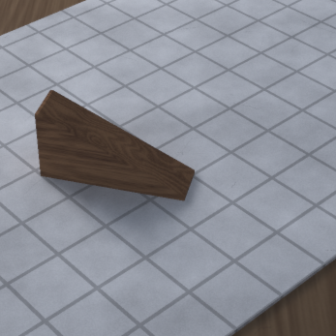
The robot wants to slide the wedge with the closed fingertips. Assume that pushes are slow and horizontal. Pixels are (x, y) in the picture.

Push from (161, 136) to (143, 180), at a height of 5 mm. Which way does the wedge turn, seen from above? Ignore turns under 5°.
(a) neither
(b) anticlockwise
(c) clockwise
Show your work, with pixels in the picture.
In the picture, it goes mostly down.
The center of mass is at (95, 150). Projected to the push's height, it's at (96, 164).
The push's line passes right of the center of mass.
Pushing down, right of the center of mass, turns it clockwise.
Answer: c
